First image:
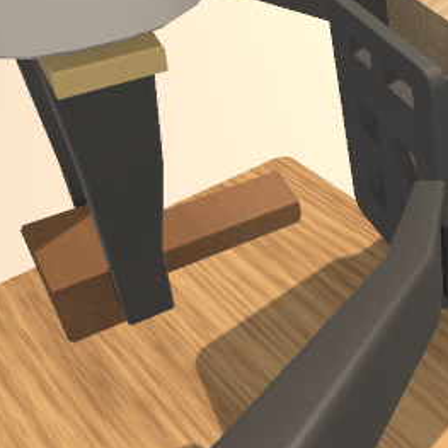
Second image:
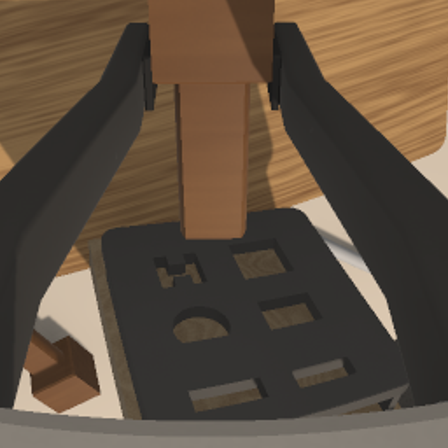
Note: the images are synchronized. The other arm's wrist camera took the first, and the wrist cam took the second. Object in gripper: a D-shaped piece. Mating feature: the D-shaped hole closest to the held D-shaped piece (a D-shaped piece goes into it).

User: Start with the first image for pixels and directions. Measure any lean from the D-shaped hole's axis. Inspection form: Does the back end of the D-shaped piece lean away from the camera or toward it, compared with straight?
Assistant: The back end leans 5° toward the camera.
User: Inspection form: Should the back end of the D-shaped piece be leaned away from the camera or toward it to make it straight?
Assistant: The back end should be leaned 5° away from the camera.
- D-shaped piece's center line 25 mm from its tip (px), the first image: [218, 221]
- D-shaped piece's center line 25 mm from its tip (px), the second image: [212, 158]
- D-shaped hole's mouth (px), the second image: [201, 326]
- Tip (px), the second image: [213, 227]
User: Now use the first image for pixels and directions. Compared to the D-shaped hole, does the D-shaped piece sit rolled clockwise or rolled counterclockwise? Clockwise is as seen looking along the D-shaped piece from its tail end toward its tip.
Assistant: Clockwise
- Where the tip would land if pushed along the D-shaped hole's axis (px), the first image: [404, 158]
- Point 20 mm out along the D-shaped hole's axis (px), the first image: [354, 174]
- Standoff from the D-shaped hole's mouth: 44 mm
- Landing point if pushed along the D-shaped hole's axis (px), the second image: [202, 326]
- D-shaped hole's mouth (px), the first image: [404, 158]
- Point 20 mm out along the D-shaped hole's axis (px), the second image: [206, 285]
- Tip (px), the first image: [288, 195]
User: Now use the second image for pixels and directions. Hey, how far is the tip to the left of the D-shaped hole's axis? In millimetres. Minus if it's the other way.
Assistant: 0
